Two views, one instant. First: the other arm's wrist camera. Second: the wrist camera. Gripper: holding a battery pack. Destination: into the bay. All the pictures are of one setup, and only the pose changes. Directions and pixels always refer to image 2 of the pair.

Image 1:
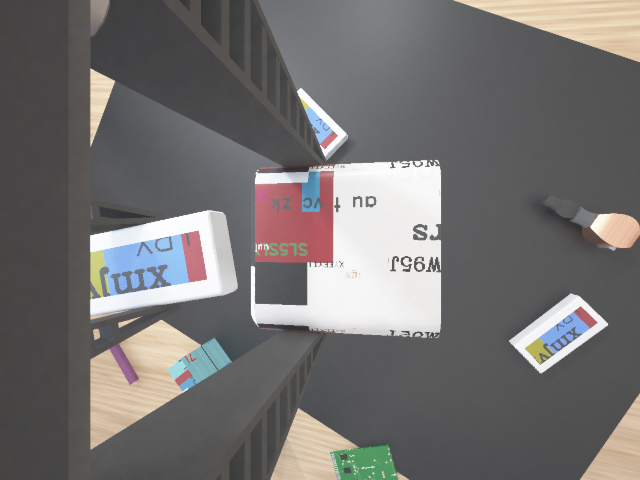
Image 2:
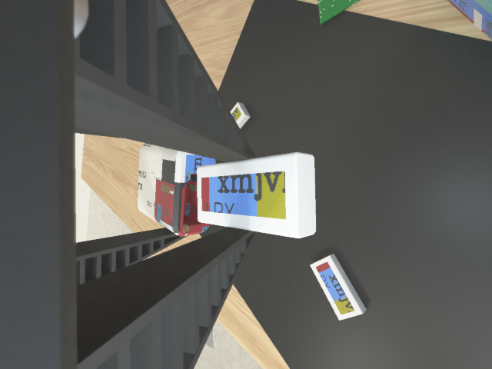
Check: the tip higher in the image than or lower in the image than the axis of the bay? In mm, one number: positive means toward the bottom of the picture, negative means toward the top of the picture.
-5.8
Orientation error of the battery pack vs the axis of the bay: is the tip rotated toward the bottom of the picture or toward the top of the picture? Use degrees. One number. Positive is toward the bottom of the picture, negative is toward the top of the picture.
+10
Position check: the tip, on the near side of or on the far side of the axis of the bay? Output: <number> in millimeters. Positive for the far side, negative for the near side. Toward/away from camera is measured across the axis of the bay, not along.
-4.1
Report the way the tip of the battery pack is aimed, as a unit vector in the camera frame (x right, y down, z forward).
[-0.69, 0.02, 0.72]

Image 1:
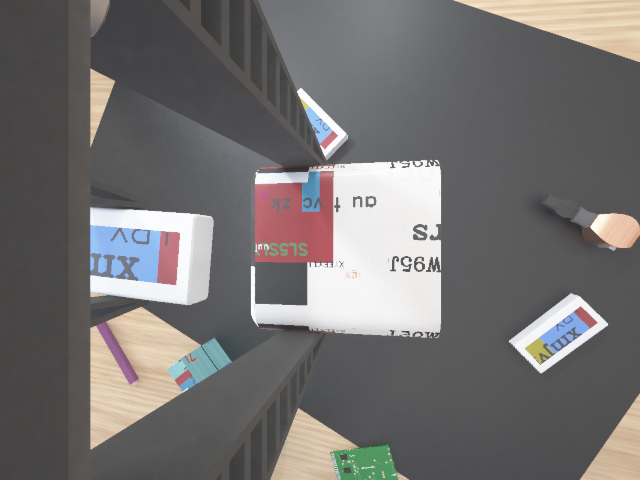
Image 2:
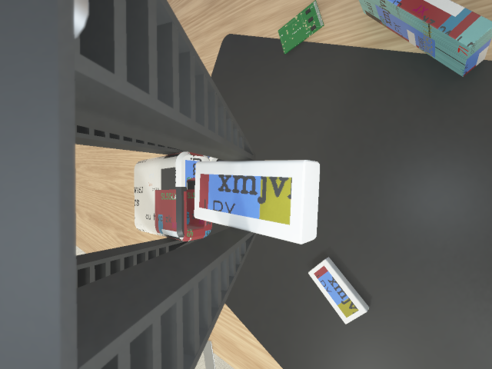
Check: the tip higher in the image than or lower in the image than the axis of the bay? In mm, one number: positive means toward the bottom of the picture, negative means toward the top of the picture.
-8.9
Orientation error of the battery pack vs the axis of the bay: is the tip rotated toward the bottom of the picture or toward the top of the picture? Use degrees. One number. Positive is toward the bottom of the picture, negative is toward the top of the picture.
-5
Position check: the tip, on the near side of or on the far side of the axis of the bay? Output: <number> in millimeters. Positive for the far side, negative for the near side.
-9.8
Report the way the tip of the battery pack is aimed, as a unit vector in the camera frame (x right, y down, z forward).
[-0.74, -0.05, 0.67]

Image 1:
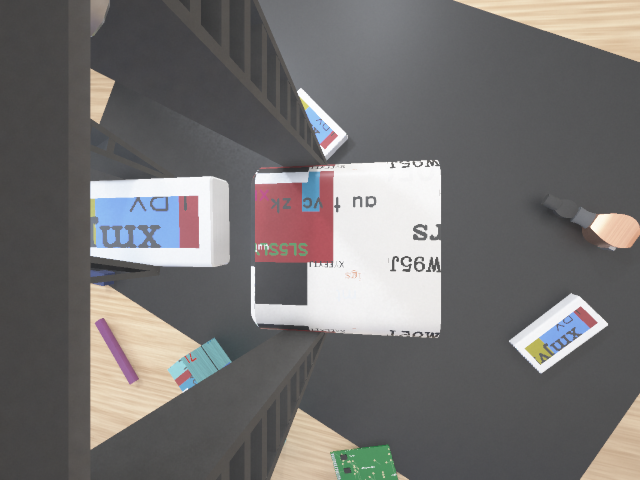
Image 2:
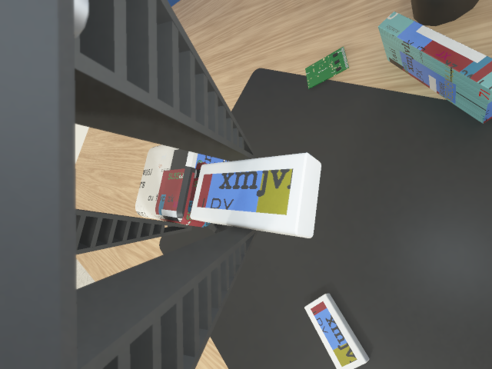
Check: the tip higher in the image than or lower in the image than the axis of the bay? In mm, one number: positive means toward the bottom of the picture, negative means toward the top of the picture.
+2.7
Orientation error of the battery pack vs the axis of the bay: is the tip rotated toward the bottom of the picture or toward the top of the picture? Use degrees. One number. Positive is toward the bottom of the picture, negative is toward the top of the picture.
0
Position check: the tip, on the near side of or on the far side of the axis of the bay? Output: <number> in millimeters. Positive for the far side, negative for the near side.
-8.0
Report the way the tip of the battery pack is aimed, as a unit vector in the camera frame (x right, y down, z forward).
[-0.73, 0.01, 0.68]

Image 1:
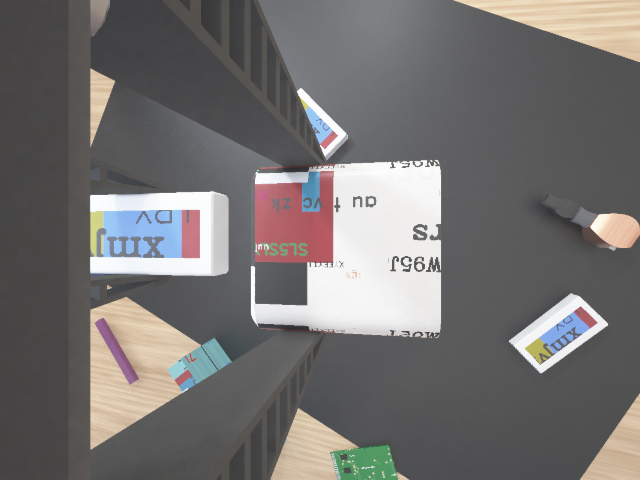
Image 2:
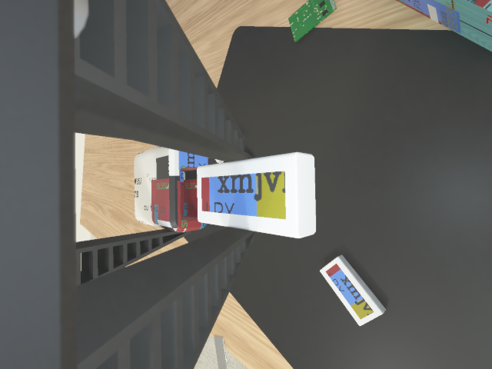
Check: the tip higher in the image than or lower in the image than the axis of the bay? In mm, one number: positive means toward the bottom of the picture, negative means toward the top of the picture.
0.0
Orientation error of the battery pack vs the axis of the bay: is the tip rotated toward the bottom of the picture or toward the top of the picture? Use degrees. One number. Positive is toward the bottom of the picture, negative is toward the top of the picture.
0
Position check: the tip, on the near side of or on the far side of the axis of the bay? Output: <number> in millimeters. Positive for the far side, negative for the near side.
0.0
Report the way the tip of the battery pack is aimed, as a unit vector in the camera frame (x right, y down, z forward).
[-0.69, 0.02, 0.72]

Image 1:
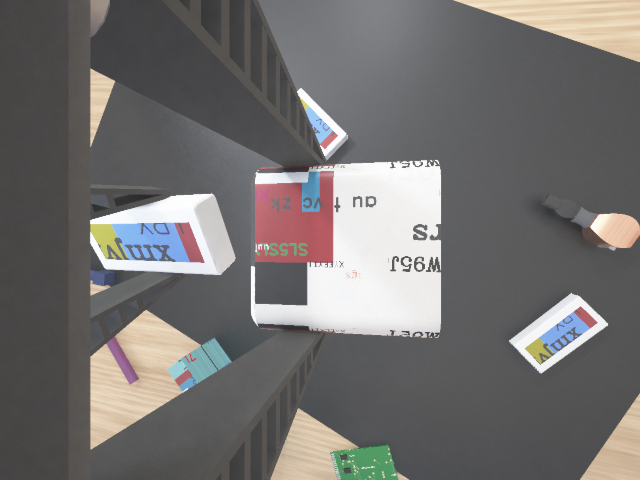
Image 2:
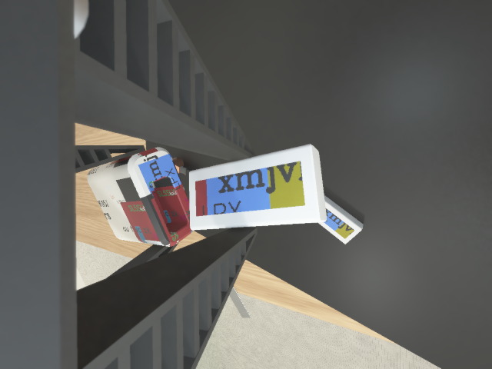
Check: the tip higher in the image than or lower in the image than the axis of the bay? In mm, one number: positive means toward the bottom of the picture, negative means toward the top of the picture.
-1.9
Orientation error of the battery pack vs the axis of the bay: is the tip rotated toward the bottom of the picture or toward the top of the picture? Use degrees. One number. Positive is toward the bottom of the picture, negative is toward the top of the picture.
+4
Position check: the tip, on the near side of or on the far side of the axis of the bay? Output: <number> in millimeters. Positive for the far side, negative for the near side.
+3.5
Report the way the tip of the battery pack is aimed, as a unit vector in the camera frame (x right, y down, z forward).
[-0.86, 0.14, 0.49]

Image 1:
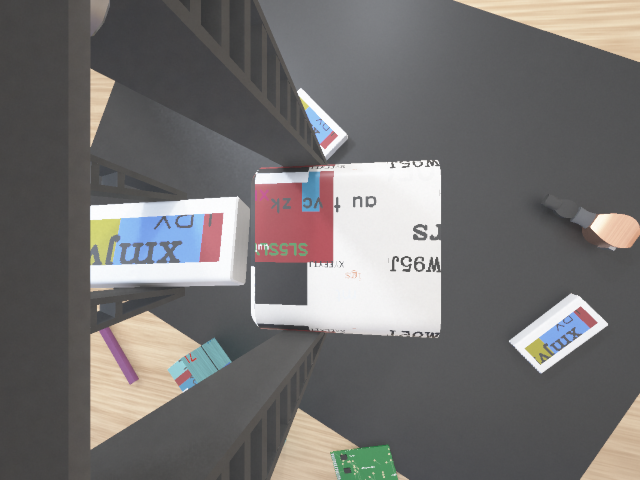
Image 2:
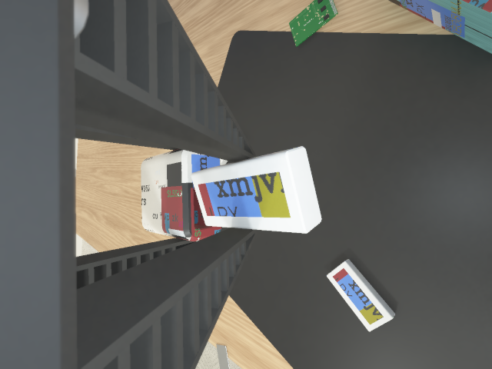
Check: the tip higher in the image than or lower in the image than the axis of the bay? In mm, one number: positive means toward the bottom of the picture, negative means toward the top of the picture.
-2.6
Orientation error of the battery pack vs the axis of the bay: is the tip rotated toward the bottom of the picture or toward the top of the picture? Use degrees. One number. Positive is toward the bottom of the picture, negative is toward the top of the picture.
+2
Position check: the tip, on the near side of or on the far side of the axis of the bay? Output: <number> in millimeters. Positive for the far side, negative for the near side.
-3.1
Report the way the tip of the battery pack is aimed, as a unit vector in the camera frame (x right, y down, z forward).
[-0.68, 0.08, 0.73]
